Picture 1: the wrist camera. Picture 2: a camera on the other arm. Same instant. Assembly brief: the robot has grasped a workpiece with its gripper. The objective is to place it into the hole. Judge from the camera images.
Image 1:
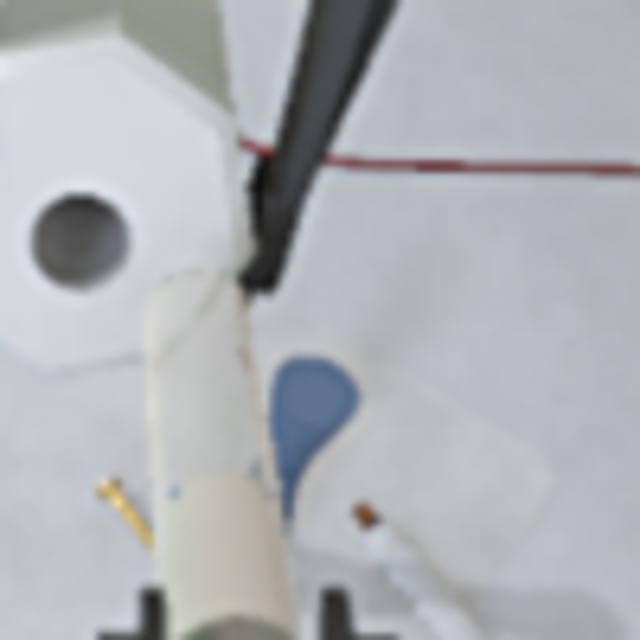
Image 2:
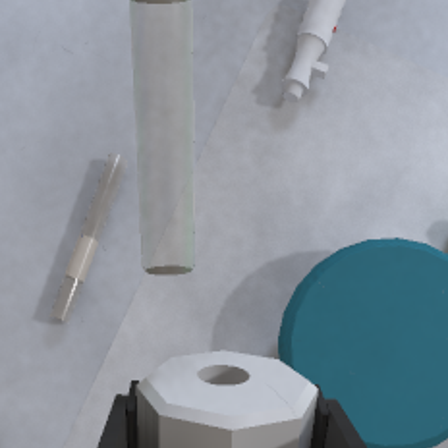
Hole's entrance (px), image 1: (80, 242)
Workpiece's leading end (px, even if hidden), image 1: (196, 316)
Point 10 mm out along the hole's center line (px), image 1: (77, 270)
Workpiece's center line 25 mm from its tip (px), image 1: (206, 413)
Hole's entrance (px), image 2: (223, 374)
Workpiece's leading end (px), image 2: (168, 270)
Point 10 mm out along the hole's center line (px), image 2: (225, 335)
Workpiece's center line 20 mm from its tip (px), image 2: (165, 171)
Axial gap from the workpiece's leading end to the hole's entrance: 26 mm
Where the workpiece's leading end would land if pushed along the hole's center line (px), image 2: (168, 378)
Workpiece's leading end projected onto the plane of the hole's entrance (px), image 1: (193, 242)

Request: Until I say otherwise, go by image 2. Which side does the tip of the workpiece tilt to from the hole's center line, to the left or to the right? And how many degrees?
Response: 2° right

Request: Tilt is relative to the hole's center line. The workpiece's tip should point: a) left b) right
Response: a

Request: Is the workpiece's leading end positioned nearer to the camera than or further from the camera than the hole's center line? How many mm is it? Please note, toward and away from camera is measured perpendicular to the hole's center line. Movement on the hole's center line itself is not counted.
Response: 3 mm nearer
